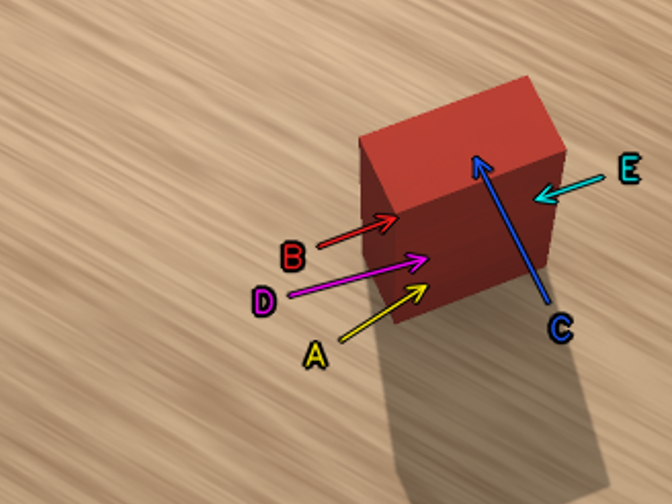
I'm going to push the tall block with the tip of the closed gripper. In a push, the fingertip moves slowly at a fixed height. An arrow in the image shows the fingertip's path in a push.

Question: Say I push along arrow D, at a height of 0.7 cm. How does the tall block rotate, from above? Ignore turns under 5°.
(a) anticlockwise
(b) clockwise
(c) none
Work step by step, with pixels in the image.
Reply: The push goes from (290, 295) to (425, 258).
In the image, it goes mostly right.
The center of mass is at (458, 205). Projected to the push's height, it's at (454, 251).
The push's line passes through the center of mass.
Pushing right, through the center of mass, slides it with almost no turn.
Answer: c
